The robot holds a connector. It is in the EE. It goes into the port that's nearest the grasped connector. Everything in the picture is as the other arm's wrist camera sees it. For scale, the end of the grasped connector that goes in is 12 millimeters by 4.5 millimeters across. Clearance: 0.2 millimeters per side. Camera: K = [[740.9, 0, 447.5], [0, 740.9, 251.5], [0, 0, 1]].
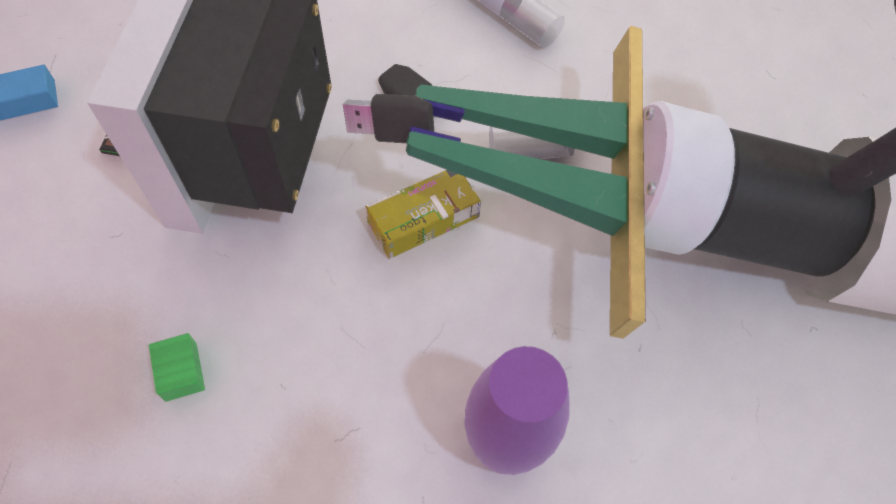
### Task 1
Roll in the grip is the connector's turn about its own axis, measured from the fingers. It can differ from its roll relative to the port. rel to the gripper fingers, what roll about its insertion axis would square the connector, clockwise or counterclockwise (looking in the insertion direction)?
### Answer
counterclockwise

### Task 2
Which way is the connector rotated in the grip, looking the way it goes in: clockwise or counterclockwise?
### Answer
clockwise

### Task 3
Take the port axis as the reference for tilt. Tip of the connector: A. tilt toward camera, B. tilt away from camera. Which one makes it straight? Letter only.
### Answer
A

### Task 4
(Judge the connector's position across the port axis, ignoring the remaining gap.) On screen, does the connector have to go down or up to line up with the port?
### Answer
Up

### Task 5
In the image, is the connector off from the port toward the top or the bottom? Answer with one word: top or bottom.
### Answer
bottom

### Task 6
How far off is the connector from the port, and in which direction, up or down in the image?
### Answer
2 mm down

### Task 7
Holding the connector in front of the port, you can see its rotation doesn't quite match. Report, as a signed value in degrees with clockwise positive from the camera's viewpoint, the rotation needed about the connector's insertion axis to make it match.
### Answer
-26 degrees

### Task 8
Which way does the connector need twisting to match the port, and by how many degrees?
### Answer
Counterclockwise, 26°

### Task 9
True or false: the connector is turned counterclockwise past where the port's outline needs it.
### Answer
False

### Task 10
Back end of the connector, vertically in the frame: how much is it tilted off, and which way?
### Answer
5°, up
